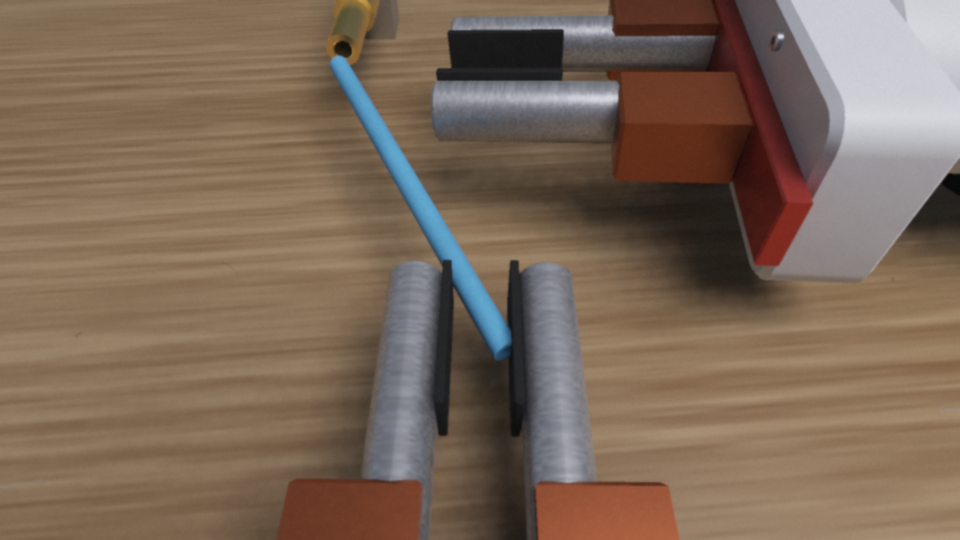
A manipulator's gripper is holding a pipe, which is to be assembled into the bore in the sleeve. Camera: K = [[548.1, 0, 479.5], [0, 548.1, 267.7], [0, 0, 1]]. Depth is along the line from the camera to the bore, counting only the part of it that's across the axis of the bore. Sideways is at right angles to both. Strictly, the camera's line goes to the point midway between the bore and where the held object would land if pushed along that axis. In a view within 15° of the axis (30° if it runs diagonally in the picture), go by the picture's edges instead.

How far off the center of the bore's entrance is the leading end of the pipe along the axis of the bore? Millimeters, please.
10 mm
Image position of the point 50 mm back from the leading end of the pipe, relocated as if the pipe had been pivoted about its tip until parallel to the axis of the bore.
[309, 156]
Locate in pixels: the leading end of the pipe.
[338, 64]
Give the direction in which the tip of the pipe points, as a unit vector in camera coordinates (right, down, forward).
[-0.44, -0.71, 0.56]
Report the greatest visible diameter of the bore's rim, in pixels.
20 px
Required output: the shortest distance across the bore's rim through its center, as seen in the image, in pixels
16 px
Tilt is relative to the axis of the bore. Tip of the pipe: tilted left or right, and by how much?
Left by 24°
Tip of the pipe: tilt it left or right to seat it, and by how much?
Right by 24°
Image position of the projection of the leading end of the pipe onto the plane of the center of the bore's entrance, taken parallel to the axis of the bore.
[343, 50]
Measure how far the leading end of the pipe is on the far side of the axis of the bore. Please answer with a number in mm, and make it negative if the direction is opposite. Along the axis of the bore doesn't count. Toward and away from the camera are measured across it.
0
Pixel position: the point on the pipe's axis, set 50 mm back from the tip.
[386, 147]
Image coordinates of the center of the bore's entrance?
[343, 50]
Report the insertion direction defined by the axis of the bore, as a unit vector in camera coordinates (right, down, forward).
[0.01, -0.78, 0.63]
